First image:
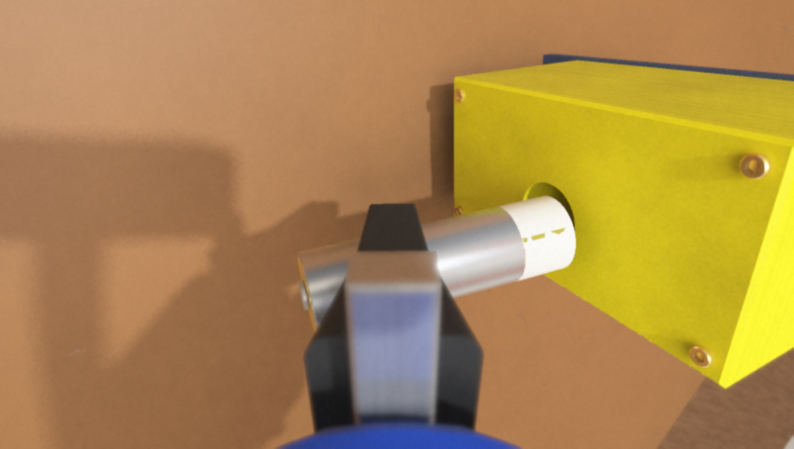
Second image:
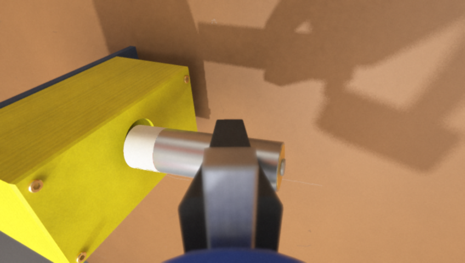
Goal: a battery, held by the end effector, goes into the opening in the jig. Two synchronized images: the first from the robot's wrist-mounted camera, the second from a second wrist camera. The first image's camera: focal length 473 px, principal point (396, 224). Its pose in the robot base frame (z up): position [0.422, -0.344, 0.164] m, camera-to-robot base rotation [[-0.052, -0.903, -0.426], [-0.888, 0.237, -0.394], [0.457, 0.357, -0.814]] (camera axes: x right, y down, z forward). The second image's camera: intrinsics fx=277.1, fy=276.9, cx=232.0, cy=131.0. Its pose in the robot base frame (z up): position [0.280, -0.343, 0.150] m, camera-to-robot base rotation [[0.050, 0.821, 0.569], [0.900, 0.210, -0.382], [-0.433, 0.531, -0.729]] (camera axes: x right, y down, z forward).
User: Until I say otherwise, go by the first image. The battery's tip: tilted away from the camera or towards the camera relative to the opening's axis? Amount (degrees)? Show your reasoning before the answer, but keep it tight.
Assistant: If it were straight, the battery would be seen about 50° from end-on
It's seen about 57° from end-on
Its tail end leans 57 - 50 = 7° away from the camera, so its tip points towards the camera
Answer: towards, 7°

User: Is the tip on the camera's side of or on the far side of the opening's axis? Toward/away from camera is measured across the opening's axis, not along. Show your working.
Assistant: The first image: tip at (552, 232), opening at (546, 218)
The second image: tip at (137, 146), opening at (140, 139)
Let g be the gap along the axis, d the offset away from the first image's camera, and s the offset downward in the first image
s ≈ 4.2 mm
In the first image it looks -0.2 mm out along the axis: 0.76 g + 0.65 d - 0.01 s = -0.2
In the second image it looks 3.7 mm across the axis (down is positive): -0.98 d - 0.19 s = 3.7
Solving: g = 3.7 mm, d = -4.6 mm
Answer: camera's side

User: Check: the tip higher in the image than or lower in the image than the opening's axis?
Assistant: lower

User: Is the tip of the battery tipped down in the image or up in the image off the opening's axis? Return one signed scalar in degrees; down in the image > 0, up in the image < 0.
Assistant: 3
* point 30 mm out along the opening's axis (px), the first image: (461, 244)
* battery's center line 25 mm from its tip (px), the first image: (472, 252)
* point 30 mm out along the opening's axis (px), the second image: (190, 153)
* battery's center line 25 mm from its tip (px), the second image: (183, 152)
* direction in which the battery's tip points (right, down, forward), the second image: [-0.95, -0.11, 0.29]
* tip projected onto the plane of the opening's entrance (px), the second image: (131, 144)
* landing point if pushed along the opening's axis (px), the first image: (561, 228)
